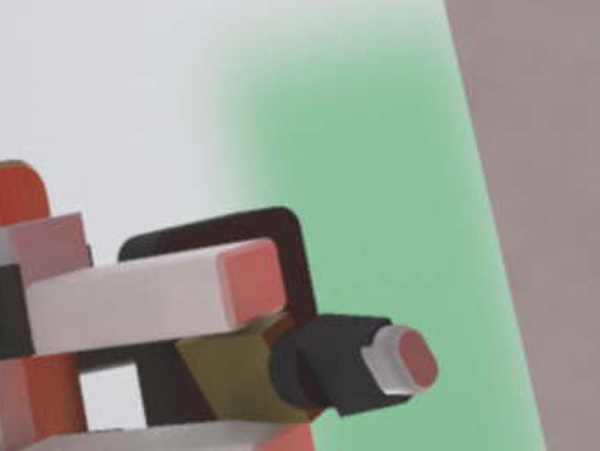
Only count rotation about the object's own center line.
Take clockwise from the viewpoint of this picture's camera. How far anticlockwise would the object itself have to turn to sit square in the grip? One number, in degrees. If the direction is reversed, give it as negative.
-19.0
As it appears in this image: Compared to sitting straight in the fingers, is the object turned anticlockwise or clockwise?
anticlockwise
